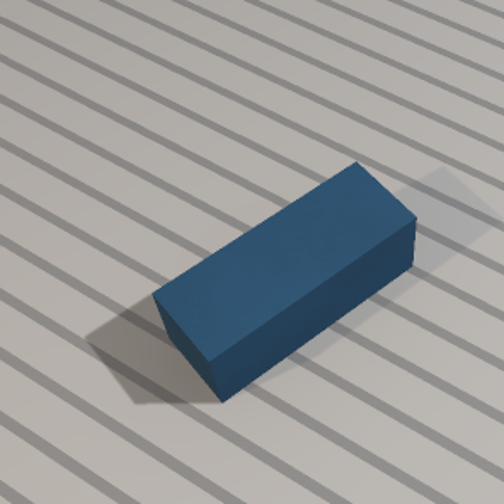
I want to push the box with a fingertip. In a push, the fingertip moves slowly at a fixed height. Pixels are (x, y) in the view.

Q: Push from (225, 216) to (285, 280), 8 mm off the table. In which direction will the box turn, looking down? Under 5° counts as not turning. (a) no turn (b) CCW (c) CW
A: a
